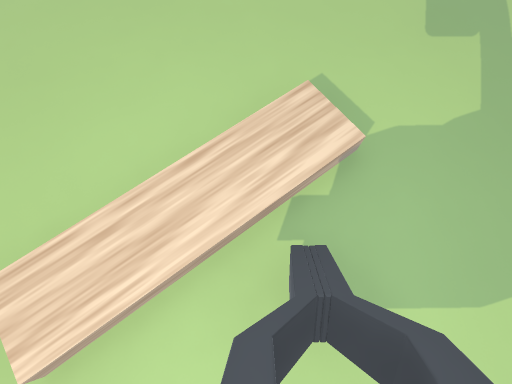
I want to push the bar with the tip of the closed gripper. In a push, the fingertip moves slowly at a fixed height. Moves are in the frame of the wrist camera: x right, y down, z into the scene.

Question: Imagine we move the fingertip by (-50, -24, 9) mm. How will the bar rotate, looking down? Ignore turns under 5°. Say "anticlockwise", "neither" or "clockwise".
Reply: neither

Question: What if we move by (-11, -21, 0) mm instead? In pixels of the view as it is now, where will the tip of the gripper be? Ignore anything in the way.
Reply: (278, 213)

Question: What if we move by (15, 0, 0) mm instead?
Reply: (345, 266)

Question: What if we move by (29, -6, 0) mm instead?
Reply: (380, 251)

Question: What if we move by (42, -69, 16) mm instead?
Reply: (391, 106)

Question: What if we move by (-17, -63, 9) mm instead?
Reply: (263, 115)
